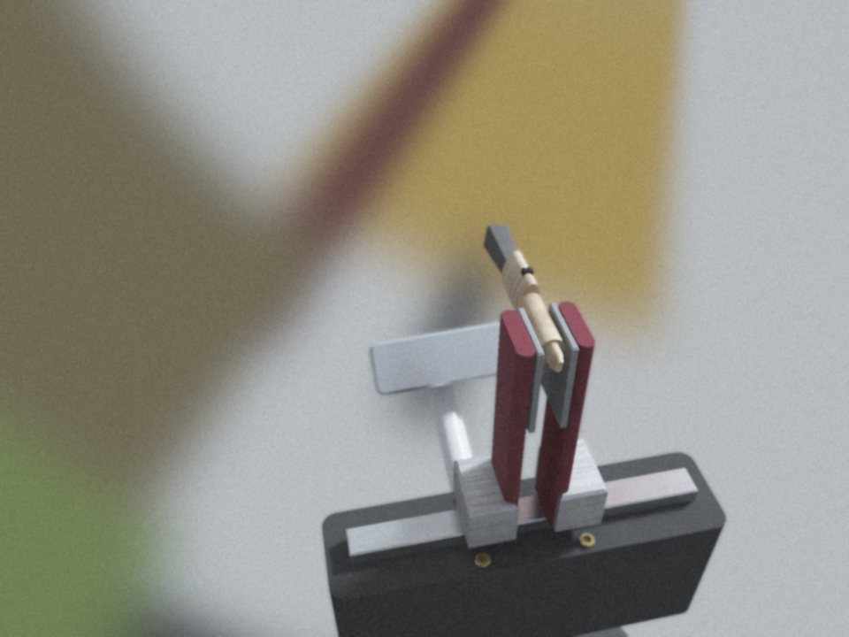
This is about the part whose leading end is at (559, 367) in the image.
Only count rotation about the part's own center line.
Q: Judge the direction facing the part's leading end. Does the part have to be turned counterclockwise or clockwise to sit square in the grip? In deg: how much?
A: 9° counterclockwise
